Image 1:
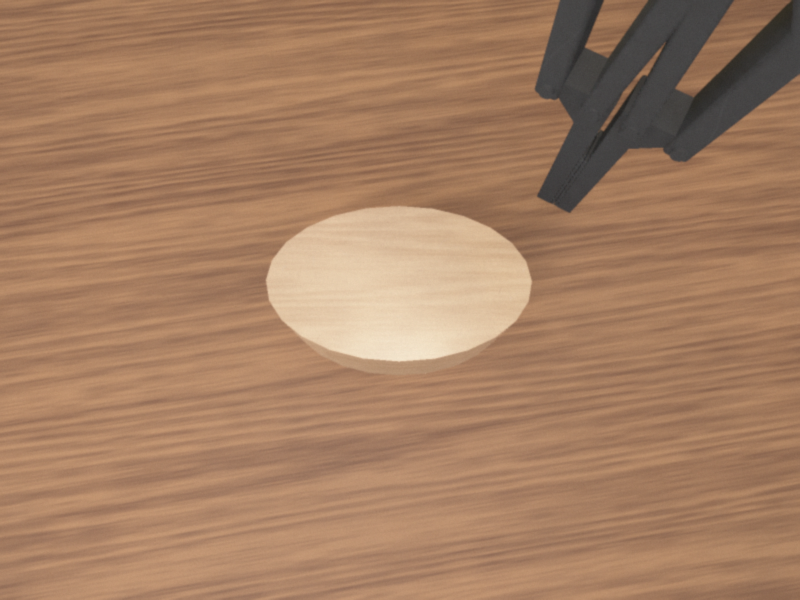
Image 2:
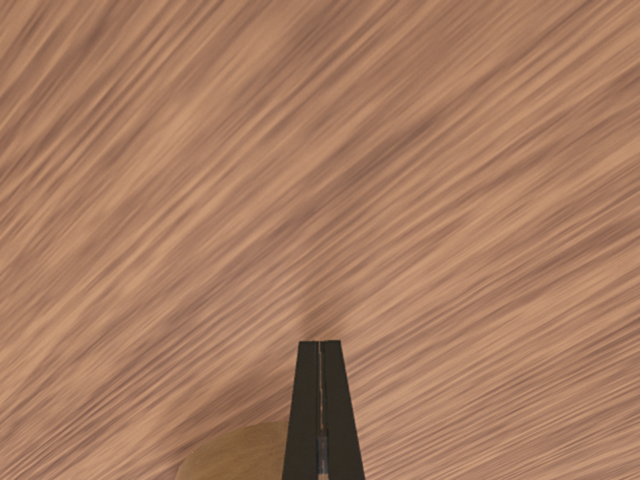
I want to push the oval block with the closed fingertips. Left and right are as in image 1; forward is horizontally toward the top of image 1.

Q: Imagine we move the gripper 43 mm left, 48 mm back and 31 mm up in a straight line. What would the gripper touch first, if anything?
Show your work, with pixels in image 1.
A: Path of the gripper's tip: [560, 190] to [473, 280]
Height above the table: 8 mm to 39 mm
After 43 mm, a finger hits the oval block at [492, 230].
Answer: The oval block
